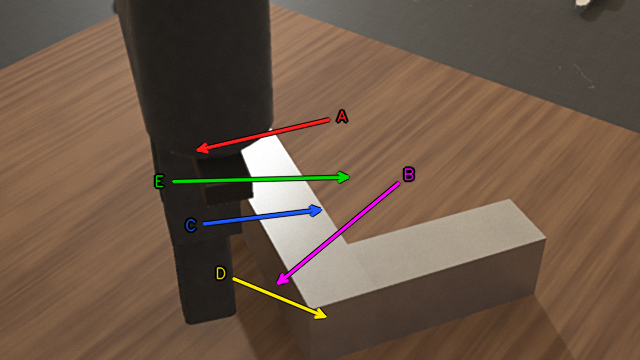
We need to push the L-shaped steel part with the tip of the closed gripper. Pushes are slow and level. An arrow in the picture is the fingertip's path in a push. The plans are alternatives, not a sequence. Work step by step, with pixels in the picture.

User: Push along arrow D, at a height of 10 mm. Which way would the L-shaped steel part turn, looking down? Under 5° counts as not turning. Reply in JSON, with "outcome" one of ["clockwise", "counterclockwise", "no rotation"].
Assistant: Center of mass: [322, 224]
Path: [233, 278] to [324, 316]
Looking along the push, its line passes 37 mm right of the center of mass.
Pushing on the right turns it counterclockwise.
Answer: {"outcome": "counterclockwise"}

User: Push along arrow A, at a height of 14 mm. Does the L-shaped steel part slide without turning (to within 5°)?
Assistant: Center of mass: [322, 224]
Path: [328, 119] to [198, 149]
Looking along the push, its line passes 60 mm right of the center of mass.
Pushing on the right turns it counterclockwise.
Answer: No.
